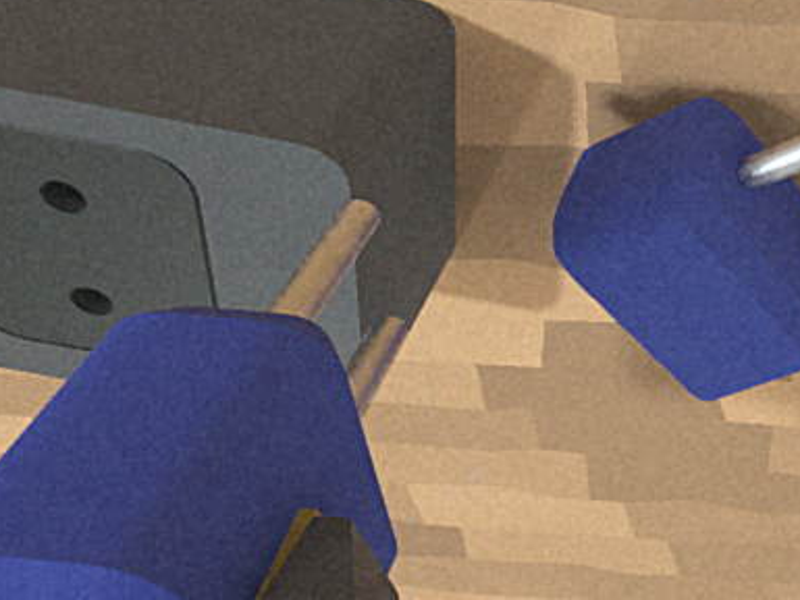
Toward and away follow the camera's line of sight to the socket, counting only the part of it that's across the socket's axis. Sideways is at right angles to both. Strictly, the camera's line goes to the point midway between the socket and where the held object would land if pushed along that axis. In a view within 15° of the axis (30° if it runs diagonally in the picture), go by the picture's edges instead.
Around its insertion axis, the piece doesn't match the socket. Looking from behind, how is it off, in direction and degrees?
Counter-clockwise by 9°
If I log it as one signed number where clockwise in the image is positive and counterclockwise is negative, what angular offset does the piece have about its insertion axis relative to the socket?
-9°
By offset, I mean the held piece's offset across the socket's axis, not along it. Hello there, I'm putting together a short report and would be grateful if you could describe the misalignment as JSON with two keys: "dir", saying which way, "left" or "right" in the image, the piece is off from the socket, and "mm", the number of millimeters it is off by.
{"dir": "right", "mm": 28.4}
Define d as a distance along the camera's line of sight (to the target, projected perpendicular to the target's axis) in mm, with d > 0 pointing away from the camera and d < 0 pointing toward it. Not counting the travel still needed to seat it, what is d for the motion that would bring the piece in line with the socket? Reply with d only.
28.8
